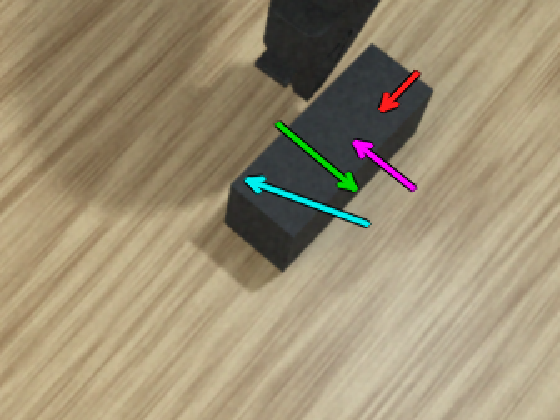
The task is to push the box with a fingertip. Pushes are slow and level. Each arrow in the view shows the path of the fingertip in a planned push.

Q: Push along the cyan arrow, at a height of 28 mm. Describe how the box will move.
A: It slides, and turns clockwise by about 40° (seen from above).
